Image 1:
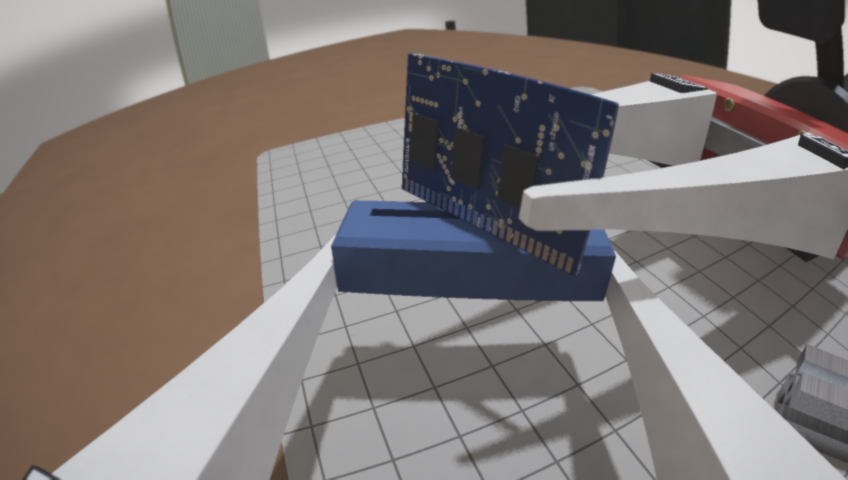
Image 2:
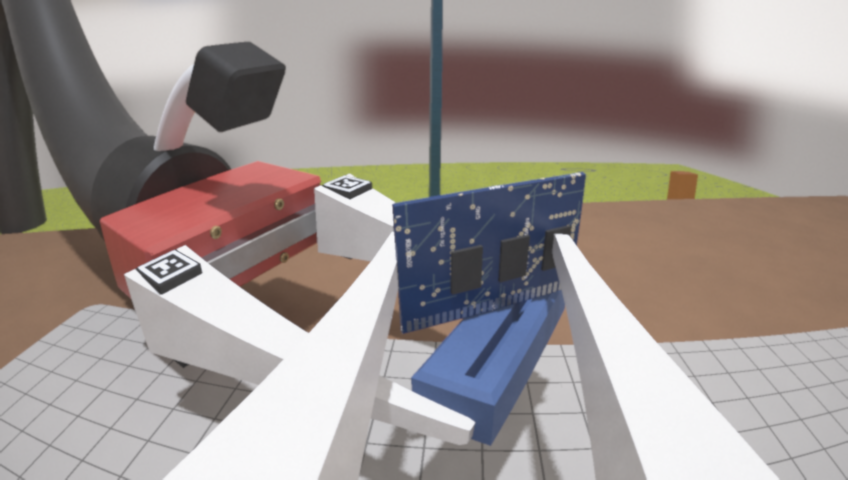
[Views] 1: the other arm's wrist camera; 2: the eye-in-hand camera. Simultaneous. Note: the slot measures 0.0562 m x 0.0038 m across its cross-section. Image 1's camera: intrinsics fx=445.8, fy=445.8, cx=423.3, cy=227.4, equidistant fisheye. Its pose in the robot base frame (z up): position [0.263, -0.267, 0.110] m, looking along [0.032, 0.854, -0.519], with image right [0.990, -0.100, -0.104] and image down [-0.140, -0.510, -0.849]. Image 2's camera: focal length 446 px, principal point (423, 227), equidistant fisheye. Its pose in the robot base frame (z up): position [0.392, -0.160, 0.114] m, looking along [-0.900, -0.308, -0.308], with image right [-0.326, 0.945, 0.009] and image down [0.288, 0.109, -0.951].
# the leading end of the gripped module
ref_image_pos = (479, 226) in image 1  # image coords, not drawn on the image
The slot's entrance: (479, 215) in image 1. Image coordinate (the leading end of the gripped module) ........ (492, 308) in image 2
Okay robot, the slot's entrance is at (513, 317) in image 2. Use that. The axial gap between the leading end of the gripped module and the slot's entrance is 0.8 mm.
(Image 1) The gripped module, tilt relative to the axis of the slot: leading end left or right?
Left
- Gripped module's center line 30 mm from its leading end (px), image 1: (495, 104)
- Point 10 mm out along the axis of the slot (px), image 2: (515, 286)

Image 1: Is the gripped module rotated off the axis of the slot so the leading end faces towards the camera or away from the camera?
Towards

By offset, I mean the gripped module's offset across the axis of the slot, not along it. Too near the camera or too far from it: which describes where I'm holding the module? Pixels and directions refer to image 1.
Too near the camera.

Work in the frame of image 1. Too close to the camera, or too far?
Too close.
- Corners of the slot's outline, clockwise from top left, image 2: (536, 272), (547, 274), (479, 379), (464, 375)
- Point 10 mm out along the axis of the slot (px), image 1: (481, 180)
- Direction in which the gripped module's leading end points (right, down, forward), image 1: [-0.06, 0.87, 0.49]
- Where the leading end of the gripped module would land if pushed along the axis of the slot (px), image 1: (479, 229)
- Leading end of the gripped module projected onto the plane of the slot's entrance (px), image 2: (492, 311)
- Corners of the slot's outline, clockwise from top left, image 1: (372, 208), (585, 216), (588, 223), (369, 215)
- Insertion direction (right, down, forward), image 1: [0.02, 0.85, 0.53]

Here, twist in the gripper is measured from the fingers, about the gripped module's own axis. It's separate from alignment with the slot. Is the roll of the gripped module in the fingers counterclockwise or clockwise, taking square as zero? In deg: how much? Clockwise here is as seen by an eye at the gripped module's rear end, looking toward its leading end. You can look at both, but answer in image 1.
Counterclockwise, 25.7 degrees

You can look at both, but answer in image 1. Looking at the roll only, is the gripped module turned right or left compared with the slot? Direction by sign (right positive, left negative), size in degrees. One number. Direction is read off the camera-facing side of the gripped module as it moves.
-40.1

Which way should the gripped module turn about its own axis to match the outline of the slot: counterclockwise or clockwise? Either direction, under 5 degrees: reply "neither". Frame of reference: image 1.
Counterclockwise
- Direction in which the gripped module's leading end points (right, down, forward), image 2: [0.03, 0.89, 0.46]
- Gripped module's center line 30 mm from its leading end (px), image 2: (497, 213)
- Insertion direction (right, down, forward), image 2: [0.04, 0.92, 0.38]

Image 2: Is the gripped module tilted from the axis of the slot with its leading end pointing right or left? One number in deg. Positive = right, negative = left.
-1.3
